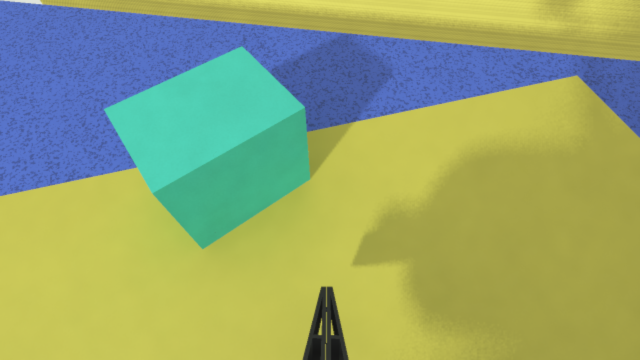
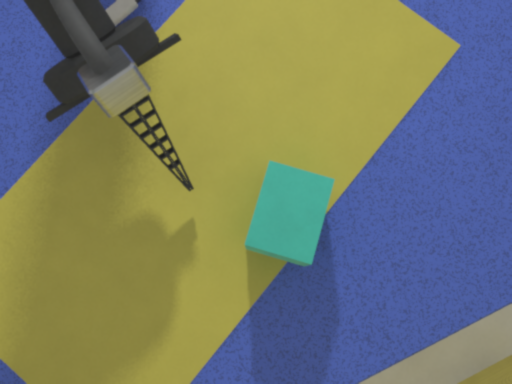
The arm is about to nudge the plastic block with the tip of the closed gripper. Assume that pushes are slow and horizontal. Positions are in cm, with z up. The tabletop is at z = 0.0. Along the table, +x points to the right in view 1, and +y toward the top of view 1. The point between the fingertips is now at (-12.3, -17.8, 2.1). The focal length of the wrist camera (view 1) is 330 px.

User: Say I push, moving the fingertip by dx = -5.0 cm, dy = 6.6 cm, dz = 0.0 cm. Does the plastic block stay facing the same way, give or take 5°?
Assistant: Yes

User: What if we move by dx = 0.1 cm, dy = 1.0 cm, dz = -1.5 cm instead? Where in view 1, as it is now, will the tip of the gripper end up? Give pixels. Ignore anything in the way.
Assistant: (328, 283)

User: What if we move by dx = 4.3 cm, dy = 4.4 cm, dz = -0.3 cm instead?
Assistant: (405, 212)
